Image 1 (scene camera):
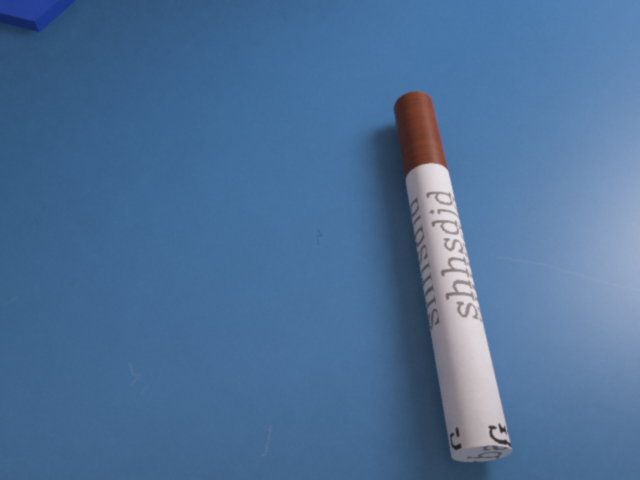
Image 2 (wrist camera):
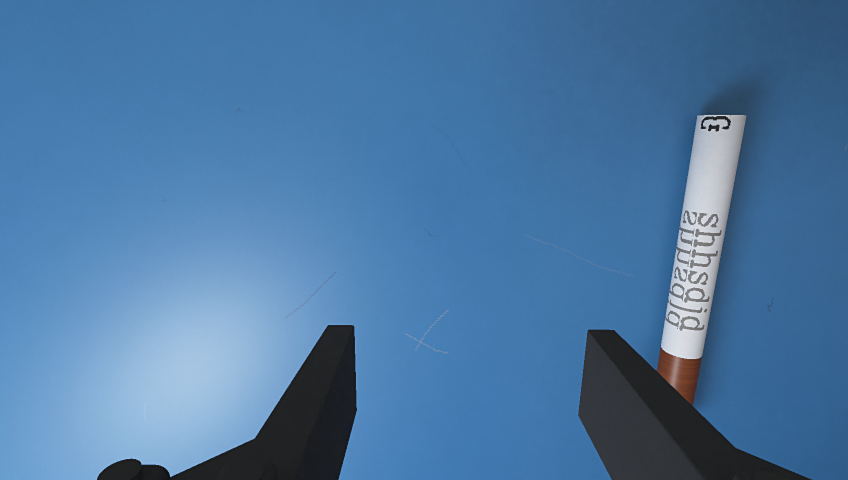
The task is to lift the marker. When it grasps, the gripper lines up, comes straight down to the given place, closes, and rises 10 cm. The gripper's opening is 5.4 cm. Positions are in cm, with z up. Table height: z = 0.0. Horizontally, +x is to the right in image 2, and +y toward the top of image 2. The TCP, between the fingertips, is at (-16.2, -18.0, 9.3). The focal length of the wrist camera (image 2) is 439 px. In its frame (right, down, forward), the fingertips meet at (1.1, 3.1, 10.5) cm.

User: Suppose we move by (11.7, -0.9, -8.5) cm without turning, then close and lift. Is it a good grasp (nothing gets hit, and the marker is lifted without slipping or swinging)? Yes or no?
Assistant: Yes

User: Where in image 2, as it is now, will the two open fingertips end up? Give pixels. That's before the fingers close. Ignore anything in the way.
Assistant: (661, 285) and (789, 287)

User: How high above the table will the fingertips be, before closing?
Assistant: 0.8 cm
